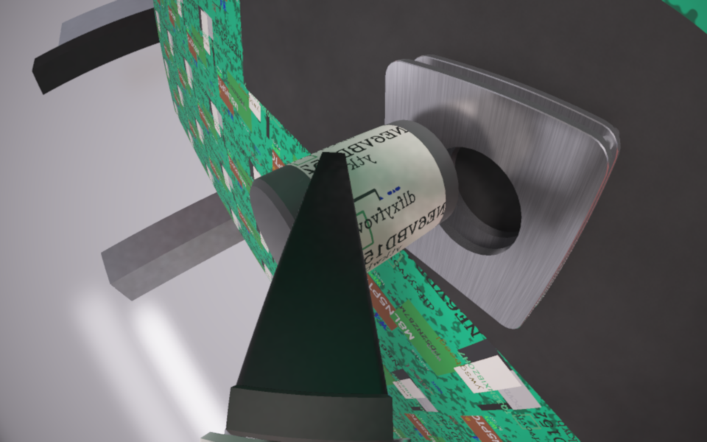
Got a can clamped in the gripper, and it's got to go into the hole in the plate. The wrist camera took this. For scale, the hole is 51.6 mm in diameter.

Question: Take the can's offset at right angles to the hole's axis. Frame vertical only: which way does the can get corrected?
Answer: Toward the bottom
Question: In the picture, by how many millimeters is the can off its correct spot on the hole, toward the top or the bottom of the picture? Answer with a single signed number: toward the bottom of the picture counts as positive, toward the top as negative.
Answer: -24.1 mm
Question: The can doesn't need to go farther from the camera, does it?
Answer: No, it doesn't.
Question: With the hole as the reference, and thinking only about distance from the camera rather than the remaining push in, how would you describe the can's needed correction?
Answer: Closer to the camera
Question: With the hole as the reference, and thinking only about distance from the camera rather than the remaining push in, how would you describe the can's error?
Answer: Further from the camera than the target
